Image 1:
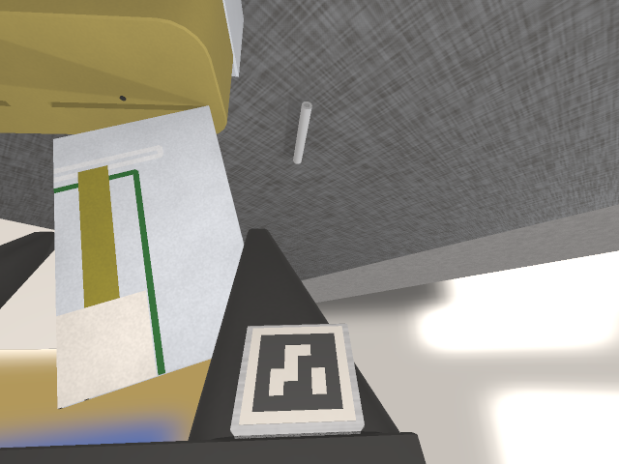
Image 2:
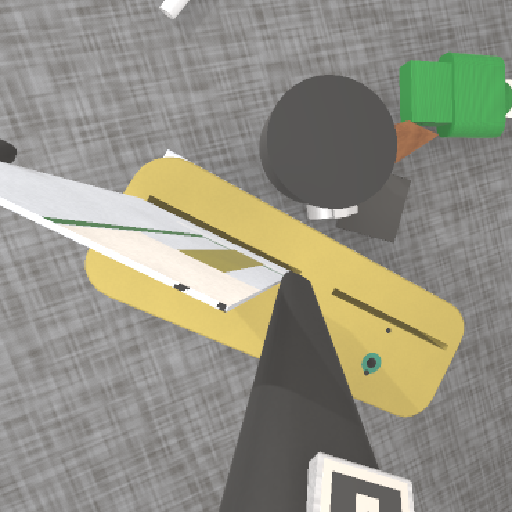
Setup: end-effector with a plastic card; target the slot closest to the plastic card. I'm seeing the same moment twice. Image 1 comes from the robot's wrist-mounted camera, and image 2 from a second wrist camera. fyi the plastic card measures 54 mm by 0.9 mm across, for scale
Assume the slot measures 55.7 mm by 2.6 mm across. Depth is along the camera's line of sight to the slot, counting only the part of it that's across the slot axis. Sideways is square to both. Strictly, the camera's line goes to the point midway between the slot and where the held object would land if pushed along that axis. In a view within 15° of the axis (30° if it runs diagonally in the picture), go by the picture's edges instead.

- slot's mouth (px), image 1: (128, 106)
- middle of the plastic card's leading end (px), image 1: (134, 122)
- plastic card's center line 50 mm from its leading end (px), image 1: (151, 248)
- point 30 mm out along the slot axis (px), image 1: (110, 175)
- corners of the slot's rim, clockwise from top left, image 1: (46, 101), (204, 105), (206, 110), (51, 107)
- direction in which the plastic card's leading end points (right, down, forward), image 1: [-0.30, -0.89, 0.35]
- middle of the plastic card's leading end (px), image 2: (217, 237)
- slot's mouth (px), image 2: (228, 238)
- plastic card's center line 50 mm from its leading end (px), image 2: (152, 230)
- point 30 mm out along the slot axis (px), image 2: (229, 250)
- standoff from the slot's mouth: 7.6 mm
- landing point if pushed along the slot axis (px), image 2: (218, 235)
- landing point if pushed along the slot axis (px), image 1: (138, 105)

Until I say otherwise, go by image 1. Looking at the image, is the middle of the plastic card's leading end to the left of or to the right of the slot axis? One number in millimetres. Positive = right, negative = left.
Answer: 2.8

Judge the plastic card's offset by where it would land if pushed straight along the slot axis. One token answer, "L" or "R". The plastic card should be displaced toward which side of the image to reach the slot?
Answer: L

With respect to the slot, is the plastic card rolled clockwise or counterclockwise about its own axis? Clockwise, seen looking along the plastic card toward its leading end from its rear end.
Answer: counterclockwise

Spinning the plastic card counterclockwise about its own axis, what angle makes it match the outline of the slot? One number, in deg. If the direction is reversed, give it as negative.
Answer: -2

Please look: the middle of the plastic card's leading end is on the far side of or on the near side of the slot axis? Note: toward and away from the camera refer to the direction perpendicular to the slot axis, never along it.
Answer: near side

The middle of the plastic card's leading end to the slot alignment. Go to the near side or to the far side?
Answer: far side

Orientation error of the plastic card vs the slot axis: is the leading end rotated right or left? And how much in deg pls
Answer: left, 14°

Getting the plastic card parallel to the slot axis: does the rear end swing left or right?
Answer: left

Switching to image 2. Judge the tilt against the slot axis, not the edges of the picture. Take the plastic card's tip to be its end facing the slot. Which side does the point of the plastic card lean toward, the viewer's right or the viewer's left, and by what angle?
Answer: The viewer's right, 14°
